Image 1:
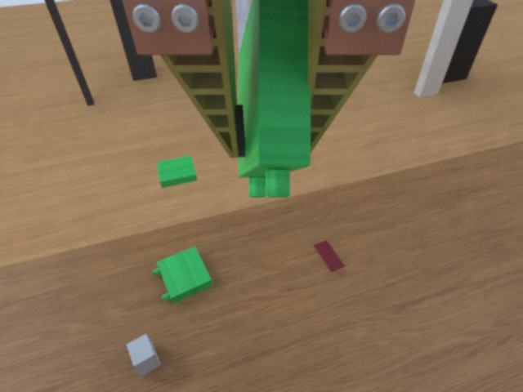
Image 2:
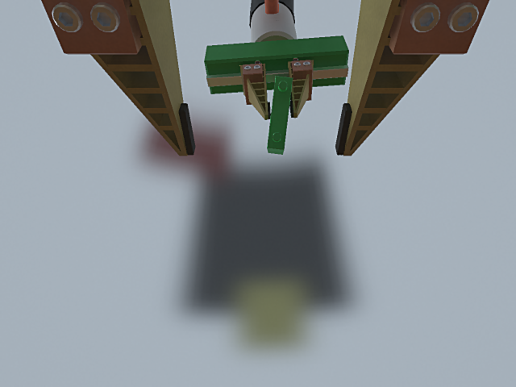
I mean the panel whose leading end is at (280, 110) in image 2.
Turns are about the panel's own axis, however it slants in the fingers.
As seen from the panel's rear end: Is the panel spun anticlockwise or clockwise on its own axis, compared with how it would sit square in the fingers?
Anticlockwise
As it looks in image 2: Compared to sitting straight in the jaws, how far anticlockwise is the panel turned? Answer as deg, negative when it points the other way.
-10
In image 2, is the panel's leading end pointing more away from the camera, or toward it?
Toward
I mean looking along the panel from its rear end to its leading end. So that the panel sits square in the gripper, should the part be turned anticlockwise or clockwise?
Clockwise
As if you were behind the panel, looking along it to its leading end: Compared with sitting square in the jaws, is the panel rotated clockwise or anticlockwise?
Anticlockwise
